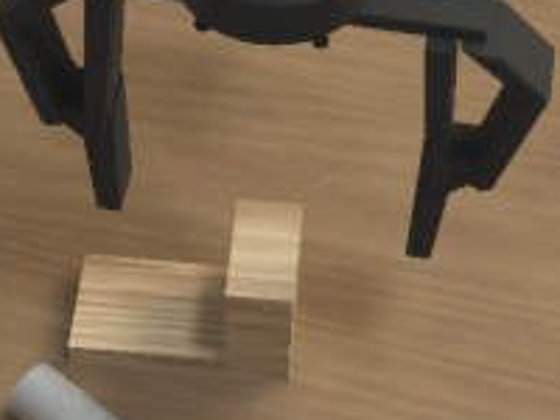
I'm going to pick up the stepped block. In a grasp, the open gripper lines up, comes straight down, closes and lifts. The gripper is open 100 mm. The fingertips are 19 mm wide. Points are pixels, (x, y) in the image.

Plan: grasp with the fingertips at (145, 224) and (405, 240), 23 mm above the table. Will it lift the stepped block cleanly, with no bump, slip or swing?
No
